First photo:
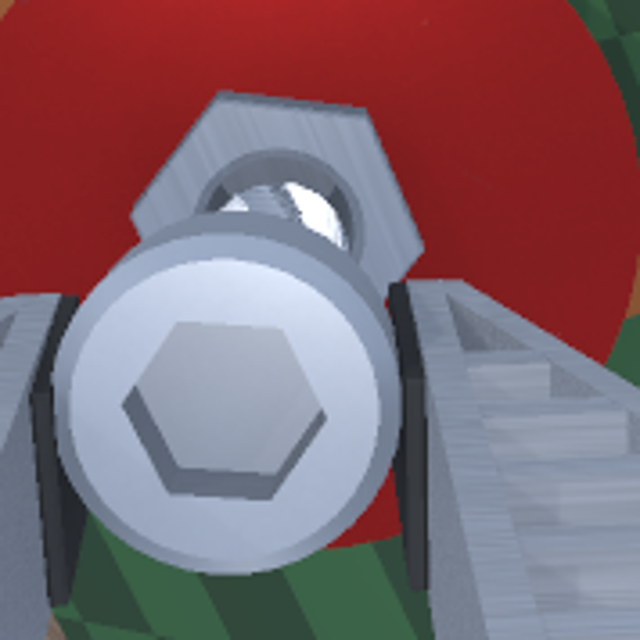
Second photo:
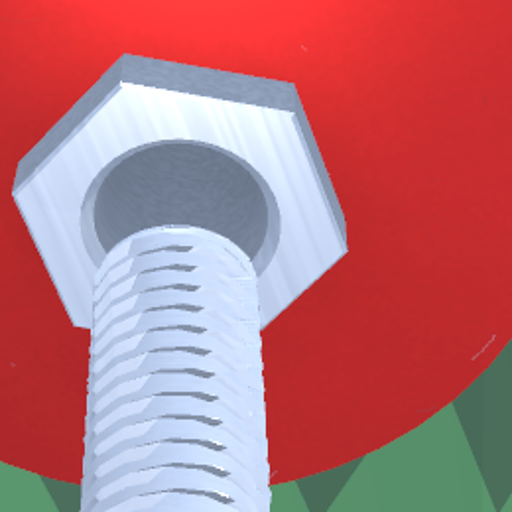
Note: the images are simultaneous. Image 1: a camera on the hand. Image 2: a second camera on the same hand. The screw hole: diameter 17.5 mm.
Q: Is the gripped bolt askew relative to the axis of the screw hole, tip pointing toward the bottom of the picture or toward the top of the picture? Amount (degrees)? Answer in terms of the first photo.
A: Down, 6°

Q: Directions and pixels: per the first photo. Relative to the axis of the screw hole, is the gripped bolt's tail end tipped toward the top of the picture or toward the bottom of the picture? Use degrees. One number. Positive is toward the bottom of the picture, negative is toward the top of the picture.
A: -6
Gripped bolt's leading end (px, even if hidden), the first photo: [278, 252]
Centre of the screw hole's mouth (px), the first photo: [278, 233]
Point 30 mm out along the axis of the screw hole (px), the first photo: [277, 301]
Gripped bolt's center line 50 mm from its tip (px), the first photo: [251, 331]
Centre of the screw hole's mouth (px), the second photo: [180, 225]
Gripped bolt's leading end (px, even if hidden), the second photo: [176, 284]
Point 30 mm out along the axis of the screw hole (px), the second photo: [167, 429]
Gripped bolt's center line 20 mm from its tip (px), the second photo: [175, 445]
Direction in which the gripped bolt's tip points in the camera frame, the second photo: [0.00, -0.52, 0.85]
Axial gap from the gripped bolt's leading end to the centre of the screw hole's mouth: 9.6 mm
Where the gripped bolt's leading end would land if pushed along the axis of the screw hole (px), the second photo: [179, 226]
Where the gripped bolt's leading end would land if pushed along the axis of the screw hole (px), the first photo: [278, 232]

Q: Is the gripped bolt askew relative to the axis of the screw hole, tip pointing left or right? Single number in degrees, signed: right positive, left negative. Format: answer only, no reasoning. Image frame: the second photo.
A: -2

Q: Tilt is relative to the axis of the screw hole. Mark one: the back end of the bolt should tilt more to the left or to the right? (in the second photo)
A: left

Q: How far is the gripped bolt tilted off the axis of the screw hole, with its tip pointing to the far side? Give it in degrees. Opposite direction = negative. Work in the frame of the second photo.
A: -6
